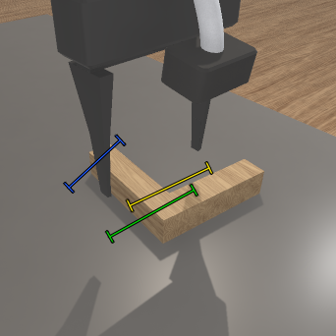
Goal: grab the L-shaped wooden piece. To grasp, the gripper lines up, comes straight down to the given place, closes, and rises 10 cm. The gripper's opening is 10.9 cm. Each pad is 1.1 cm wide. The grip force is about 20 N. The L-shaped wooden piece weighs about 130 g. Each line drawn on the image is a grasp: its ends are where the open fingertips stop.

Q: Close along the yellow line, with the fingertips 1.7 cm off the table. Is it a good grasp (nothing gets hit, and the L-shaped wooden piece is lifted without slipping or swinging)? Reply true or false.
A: true
